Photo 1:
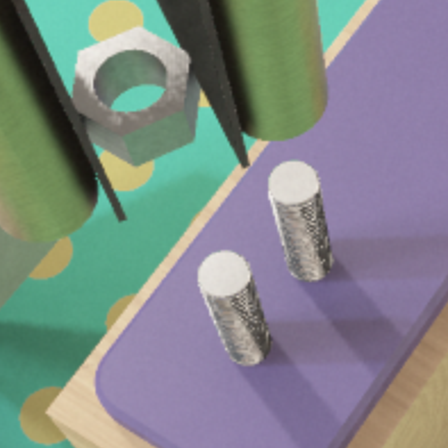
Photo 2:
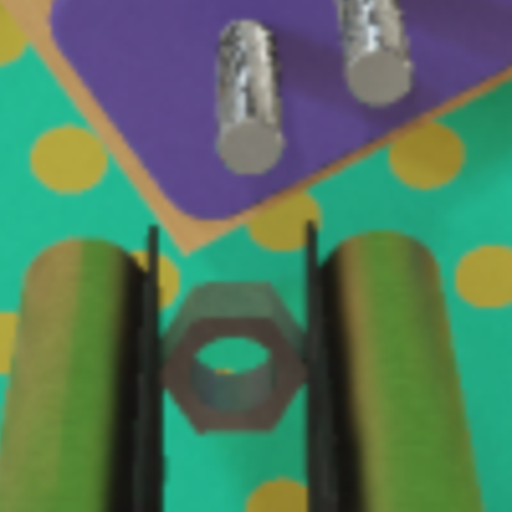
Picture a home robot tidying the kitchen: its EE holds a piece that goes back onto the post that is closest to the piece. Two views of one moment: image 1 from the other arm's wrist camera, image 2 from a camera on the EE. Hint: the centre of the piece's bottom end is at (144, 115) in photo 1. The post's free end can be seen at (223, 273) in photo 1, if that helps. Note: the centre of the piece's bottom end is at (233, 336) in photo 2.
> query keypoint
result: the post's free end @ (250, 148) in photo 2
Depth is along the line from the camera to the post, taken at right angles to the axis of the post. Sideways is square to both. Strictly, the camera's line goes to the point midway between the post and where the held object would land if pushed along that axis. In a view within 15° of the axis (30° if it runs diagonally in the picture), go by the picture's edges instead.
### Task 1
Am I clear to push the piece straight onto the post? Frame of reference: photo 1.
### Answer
Not yet. Swing the piece's rear end 2.4 deg towards the camera, pivoting on its leading end. Shift the piece 1.9 mm right and 1.5 mm towards the camera. Then slide it straight on.
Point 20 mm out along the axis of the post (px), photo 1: (191, 183)
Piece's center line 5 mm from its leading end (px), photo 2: (233, 375)
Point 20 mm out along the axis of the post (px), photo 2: (254, 274)
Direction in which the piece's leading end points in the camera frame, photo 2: [-0.04, -0.30, 0.95]
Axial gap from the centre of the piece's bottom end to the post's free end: 30.7 mm
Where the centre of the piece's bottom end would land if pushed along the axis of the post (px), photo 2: (230, 131)
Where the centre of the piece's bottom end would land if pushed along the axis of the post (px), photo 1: (203, 267)
